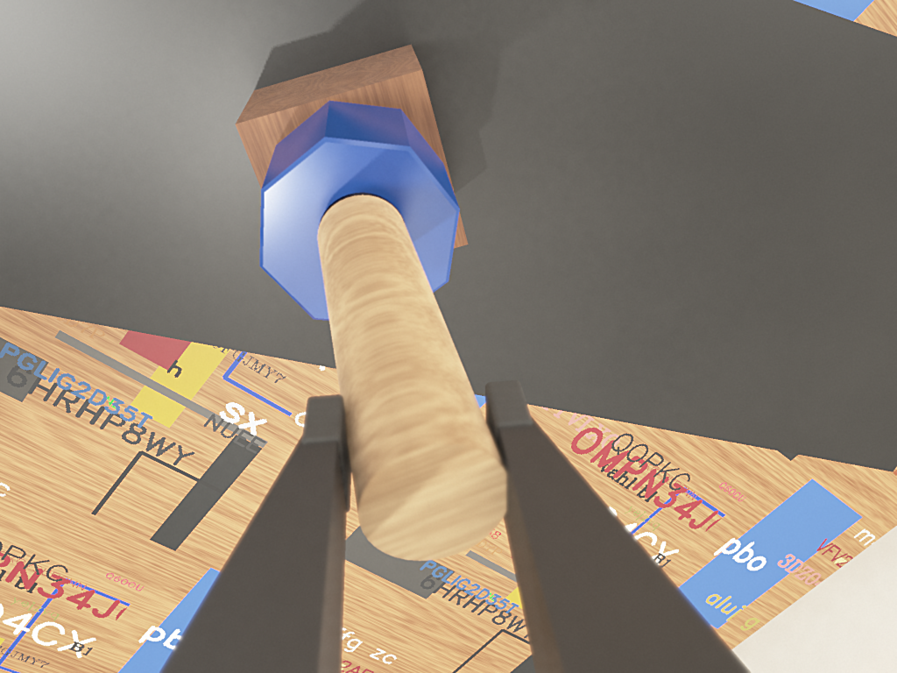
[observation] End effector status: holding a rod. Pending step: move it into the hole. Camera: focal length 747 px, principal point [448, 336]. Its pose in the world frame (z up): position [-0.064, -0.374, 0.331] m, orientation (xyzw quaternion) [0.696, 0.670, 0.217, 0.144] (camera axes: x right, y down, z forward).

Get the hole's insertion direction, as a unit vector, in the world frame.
[0.00, 0.00, -1.00]

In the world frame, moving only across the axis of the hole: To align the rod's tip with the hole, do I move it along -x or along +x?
+x

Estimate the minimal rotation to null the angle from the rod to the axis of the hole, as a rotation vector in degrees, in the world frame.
[6, -2, 0]

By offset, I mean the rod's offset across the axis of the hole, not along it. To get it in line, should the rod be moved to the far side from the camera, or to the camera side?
To the far side from the camera, 2 mm.

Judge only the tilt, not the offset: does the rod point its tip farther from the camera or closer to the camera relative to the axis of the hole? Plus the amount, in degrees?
2° closer

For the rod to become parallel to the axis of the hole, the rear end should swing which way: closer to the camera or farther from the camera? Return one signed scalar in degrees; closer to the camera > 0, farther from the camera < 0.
+2

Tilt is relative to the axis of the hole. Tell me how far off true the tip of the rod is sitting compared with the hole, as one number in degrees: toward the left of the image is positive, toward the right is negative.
6°

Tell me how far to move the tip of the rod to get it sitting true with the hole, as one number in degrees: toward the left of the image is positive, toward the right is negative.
-6°
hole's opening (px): [362, 234]
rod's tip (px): [362, 237]
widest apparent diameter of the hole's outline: 88 px
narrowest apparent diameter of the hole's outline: 81 px
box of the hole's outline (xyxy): [318, 192, 405, 274]
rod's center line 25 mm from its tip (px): [372, 273]
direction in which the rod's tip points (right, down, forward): [-0.21, -0.51, 0.84]
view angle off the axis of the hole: 22°

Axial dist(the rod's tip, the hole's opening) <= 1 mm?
no
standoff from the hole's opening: 7 mm
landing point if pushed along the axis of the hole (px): [362, 229]
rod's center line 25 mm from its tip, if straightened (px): [363, 271]
